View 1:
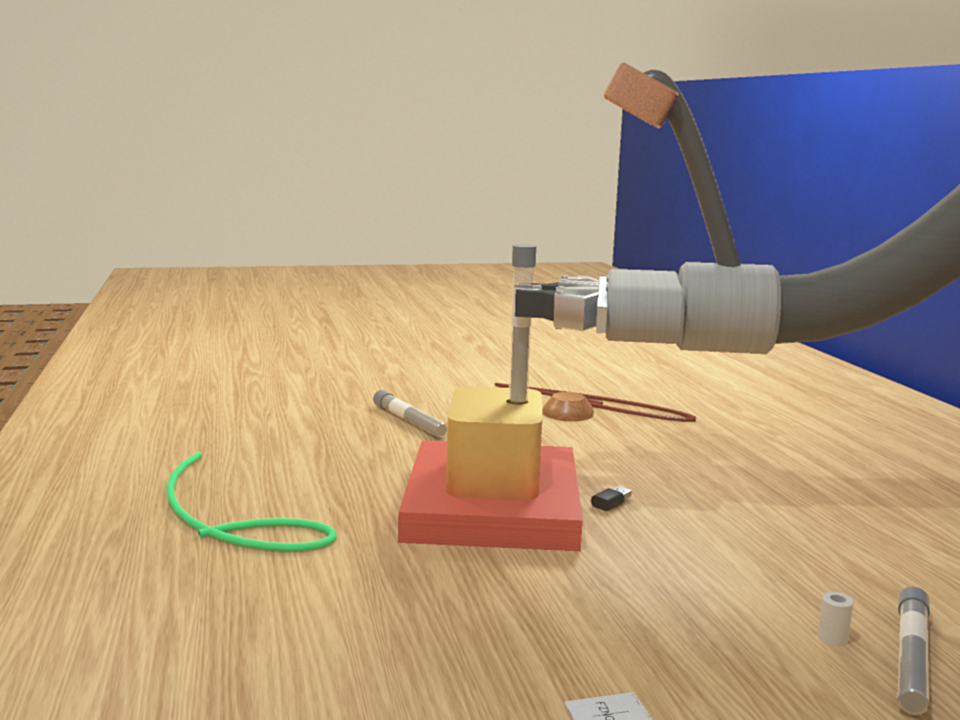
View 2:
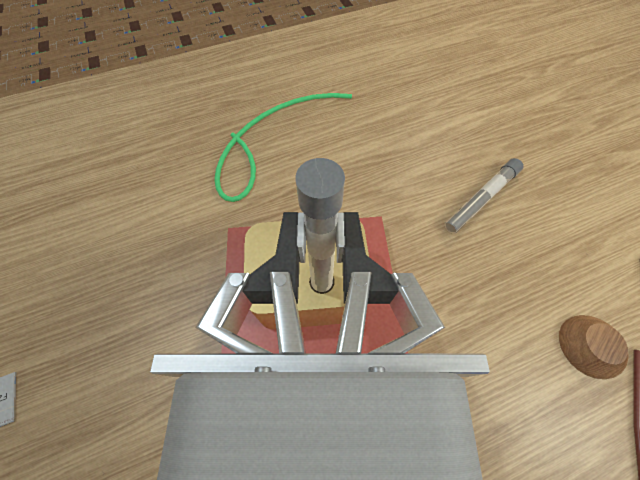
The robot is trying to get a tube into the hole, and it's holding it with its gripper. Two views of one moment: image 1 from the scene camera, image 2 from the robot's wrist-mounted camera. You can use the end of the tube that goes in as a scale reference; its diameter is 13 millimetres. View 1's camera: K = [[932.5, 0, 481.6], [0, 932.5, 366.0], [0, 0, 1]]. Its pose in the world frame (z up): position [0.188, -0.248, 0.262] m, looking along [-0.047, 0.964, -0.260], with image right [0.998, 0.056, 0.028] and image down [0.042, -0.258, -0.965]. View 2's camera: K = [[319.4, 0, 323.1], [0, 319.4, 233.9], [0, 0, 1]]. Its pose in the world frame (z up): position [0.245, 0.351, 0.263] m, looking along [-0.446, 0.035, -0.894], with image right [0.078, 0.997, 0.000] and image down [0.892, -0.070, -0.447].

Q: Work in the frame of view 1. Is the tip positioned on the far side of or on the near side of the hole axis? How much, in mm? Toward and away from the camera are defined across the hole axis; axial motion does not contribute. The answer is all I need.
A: 0 mm
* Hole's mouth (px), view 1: (517, 401)
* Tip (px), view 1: (518, 400)
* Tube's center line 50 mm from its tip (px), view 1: (521, 327)
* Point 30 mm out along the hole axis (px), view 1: (519, 358)
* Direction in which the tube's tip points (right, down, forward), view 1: [-0.03, 0.97, 0.26]
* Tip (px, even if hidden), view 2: (321, 282)
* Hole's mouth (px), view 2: (321, 281)
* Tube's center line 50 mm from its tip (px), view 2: (321, 248)
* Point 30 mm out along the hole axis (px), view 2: (321, 263)
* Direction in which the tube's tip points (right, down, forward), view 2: [0.00, 0.45, 0.89]
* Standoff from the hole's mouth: 1 mm
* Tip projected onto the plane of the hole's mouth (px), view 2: (321, 282)
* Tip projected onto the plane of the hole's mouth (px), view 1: (518, 401)
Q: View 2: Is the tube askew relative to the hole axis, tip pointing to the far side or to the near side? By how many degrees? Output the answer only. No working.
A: 0°
